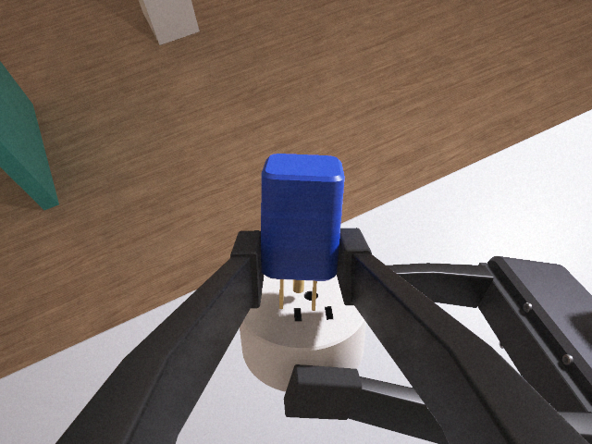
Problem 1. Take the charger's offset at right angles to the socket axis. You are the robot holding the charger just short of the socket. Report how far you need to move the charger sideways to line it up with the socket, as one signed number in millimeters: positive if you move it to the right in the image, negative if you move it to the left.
+5.9 mm

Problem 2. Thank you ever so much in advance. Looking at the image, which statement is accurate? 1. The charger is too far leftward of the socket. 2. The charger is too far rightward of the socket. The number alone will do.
1

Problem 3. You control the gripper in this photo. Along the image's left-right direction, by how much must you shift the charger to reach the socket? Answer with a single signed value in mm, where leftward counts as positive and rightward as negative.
-5.9 mm

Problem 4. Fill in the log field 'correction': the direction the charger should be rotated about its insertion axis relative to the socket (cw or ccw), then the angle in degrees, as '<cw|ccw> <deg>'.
ccw 5.3

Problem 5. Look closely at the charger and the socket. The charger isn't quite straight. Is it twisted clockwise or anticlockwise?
clockwise

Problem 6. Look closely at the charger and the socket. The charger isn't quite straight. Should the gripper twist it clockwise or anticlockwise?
anticlockwise

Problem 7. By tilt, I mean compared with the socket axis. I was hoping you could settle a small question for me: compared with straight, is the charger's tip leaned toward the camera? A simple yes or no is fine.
Yes

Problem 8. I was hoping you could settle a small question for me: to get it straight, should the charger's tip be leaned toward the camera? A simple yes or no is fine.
No

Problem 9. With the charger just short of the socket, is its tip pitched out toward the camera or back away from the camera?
Out toward the camera

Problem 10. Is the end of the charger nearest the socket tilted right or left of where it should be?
left
